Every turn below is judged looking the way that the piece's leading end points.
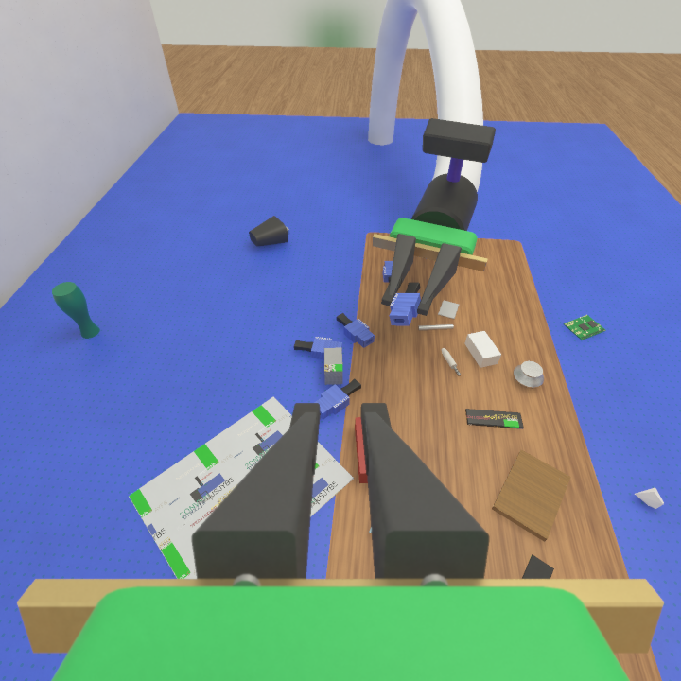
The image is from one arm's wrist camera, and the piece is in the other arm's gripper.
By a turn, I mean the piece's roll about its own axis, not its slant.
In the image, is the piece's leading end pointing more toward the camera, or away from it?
Toward

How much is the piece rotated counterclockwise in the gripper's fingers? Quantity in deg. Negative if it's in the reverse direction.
-16.3
